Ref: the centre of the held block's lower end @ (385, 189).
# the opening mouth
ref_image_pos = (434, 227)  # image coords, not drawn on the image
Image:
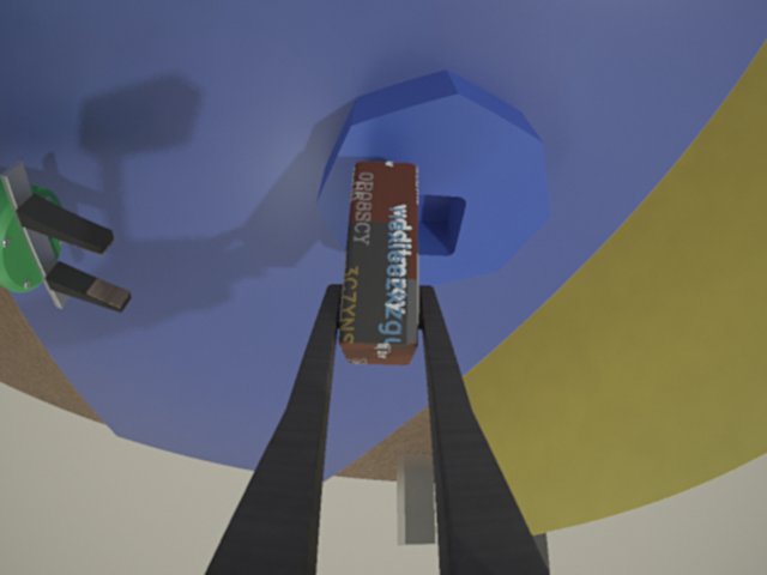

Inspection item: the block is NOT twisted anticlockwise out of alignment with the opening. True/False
False
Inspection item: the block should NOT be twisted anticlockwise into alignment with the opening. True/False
True
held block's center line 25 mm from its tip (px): (383, 236)
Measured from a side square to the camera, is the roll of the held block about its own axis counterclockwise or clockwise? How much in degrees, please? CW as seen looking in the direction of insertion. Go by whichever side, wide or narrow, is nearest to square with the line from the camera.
1 deg counterclockwise
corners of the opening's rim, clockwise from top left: (411, 193), (468, 197), (453, 256), (404, 254)
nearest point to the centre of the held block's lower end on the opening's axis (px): (436, 243)
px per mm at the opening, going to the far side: 1.4
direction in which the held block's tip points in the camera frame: [0.04, -0.93, 0.37]
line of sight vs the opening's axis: 41 deg
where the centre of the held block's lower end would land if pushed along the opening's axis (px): (385, 174)
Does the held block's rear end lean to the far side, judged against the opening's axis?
yes
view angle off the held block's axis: 53 deg
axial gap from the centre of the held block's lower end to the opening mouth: 13.0 mm
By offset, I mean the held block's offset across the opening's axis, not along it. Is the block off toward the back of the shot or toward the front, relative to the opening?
Toward the front
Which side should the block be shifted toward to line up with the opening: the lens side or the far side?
the far side
